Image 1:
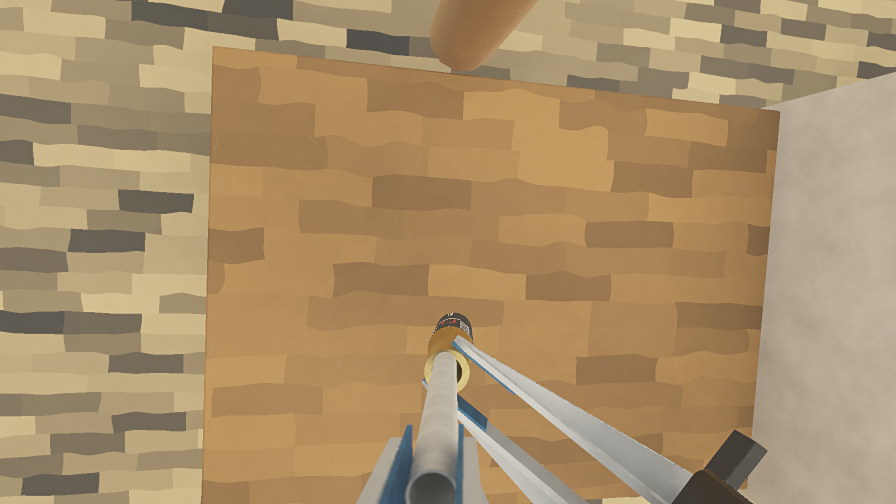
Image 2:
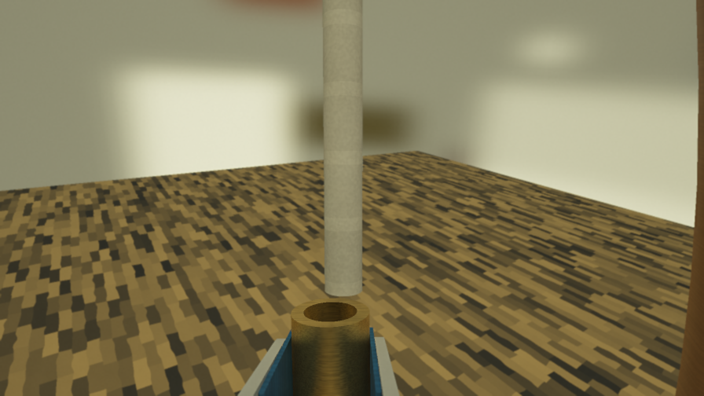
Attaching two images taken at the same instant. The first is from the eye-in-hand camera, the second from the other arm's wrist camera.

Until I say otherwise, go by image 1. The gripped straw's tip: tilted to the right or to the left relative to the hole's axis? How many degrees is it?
1 degree left
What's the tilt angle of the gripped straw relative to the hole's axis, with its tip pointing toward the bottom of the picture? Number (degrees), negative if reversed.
0
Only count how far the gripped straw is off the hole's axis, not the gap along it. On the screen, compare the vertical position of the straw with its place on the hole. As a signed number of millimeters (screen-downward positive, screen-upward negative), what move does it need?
+4.4 mm
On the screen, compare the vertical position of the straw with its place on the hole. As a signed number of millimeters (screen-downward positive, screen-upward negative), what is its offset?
-4.4 mm
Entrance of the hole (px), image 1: [446, 372]
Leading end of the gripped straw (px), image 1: [445, 363]
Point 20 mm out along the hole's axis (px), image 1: [444, 383]
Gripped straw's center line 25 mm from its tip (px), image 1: [443, 377]
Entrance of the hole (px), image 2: [330, 311]
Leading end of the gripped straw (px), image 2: [343, 289]
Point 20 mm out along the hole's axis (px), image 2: [328, 228]
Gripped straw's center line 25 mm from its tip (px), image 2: [343, 188]
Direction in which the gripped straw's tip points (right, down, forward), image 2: [0.00, 1.00, 0.09]
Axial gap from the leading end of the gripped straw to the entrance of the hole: 4.2 mm
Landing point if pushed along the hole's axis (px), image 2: [343, 306]
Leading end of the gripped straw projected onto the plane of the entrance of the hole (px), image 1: [445, 361]
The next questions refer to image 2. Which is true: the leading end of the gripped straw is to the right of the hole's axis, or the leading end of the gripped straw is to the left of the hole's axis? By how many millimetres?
3.3 mm right
